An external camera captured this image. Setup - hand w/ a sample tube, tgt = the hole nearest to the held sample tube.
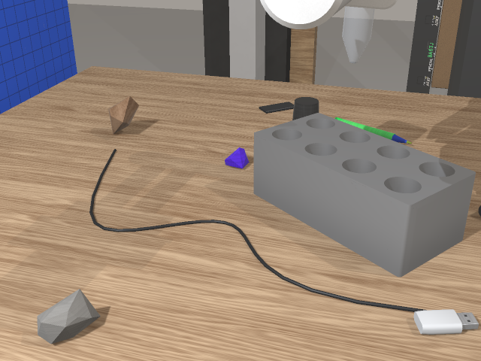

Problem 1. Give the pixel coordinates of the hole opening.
(354, 136)
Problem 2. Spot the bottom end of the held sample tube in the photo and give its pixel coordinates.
(353, 62)
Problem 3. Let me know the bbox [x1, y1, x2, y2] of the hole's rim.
[339, 131, 370, 142]
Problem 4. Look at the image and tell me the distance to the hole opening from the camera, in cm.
53.7 cm
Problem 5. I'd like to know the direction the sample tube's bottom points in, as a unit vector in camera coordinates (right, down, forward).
[-0.04, 0.90, 0.43]
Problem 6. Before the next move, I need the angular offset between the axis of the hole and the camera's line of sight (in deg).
68°
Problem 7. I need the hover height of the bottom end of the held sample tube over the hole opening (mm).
65 mm
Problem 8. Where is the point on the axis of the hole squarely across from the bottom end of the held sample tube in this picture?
(361, 66)
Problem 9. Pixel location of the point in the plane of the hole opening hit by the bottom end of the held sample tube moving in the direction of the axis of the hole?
(347, 131)
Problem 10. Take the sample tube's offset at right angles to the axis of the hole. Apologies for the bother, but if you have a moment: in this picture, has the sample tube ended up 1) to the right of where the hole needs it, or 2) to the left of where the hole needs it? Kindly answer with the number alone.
2
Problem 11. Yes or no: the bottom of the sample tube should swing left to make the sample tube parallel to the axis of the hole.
No
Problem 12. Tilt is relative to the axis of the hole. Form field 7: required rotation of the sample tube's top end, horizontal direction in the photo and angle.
Left, 2°
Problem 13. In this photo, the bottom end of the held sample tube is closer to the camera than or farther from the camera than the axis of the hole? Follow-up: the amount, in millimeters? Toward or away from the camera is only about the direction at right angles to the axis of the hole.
Unclear from this view: somewhere between 5 mm farther and 16 mm farther. I'd look again from closer, or from another side.
